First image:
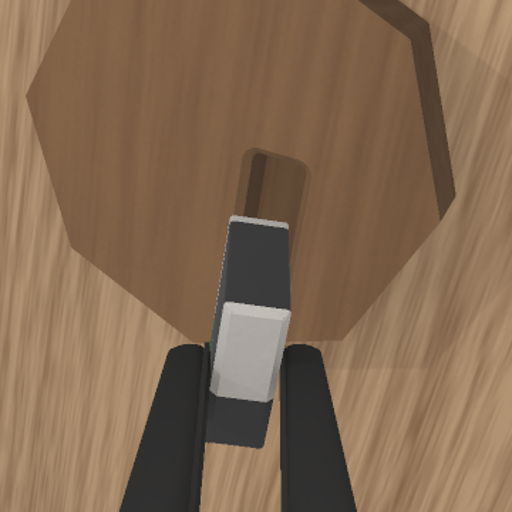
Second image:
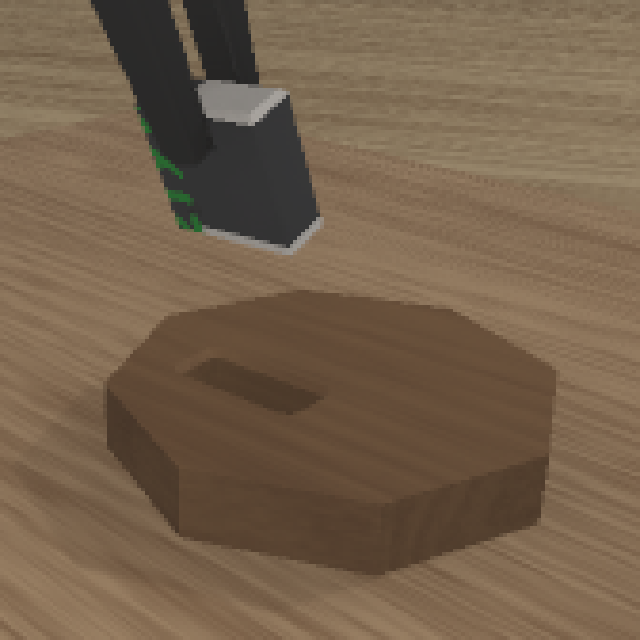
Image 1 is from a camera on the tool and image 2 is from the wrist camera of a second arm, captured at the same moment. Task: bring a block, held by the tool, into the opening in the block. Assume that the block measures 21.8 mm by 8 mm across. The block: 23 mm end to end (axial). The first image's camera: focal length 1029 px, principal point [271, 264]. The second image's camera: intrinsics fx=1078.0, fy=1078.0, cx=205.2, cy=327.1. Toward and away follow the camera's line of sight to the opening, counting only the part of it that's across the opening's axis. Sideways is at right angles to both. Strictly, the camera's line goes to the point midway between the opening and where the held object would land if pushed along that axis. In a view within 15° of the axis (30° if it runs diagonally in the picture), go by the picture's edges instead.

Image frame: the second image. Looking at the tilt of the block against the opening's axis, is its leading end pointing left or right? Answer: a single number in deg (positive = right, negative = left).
+15

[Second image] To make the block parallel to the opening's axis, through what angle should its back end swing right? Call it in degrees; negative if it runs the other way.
+15

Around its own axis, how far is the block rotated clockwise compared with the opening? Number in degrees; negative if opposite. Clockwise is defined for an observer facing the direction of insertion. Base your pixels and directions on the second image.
+1

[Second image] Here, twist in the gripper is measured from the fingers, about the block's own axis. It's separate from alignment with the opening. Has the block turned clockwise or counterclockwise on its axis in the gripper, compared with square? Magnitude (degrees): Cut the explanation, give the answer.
Clockwise, 9°

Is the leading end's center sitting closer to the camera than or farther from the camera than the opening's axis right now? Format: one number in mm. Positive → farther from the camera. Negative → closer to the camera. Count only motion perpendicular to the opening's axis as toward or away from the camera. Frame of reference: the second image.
-10

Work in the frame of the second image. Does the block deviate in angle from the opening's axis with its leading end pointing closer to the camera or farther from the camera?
Farther
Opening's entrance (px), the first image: [266, 224]
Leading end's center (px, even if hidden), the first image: [248, 282]
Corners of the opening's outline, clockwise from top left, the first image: [250, 153], [305, 169], [282, 292], [231, 275]
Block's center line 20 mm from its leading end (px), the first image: [245, 368]
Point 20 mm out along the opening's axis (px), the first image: [219, 272]
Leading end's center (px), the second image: [249, 230]
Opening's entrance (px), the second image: [250, 378]
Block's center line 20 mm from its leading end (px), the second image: [212, 112]
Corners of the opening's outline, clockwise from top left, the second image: [178, 367], [216, 349], [325, 390], [288, 412]
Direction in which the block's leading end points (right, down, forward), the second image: [0.28, 0.74, 0.61]
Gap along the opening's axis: 29 mm
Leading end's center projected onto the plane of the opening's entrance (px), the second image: [247, 406]
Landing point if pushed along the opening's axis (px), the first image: [315, 207]

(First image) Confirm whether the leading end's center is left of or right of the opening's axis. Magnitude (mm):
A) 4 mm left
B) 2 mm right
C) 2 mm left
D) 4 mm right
D

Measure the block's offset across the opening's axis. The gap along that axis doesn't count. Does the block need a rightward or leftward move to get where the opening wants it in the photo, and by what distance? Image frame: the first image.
Leftward, 4 mm
